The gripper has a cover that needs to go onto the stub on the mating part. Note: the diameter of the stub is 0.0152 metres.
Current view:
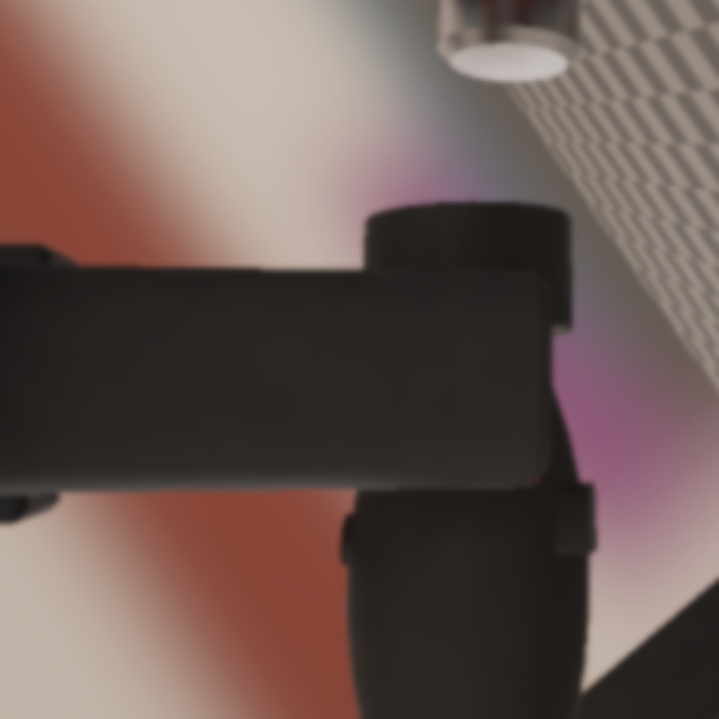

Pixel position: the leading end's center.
(468, 218)
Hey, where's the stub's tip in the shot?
(509, 63)
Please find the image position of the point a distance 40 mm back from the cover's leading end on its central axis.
(468, 642)
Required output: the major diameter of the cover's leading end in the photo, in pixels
207 px
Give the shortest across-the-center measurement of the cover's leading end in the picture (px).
34 px
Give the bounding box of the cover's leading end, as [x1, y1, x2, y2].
[364, 200, 571, 234]
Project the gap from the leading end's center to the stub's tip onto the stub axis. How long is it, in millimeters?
16.6 mm
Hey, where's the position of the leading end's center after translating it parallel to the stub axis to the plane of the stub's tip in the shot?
(475, 63)
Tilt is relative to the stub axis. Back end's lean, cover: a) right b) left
a
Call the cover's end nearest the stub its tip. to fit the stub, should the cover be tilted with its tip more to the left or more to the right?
right
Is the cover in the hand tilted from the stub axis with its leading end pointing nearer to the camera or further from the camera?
Nearer
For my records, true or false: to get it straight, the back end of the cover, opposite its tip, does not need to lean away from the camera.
True
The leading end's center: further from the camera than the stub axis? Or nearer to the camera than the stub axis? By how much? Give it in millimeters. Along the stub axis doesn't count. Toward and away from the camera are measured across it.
Further, 0.6 mm
